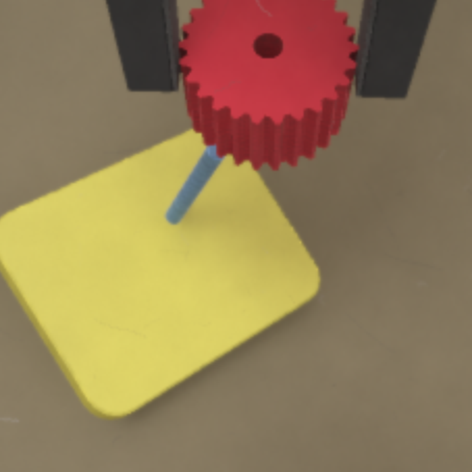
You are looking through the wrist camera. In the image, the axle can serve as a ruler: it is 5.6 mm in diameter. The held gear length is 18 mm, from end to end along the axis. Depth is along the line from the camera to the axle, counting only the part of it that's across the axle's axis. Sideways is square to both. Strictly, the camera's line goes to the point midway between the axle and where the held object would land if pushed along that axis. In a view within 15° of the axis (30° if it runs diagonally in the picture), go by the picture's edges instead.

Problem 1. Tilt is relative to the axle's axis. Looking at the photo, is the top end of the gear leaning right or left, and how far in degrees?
Left, 19°
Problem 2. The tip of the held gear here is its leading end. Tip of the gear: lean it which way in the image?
Left
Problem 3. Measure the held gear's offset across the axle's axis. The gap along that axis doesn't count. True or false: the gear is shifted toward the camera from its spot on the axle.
True
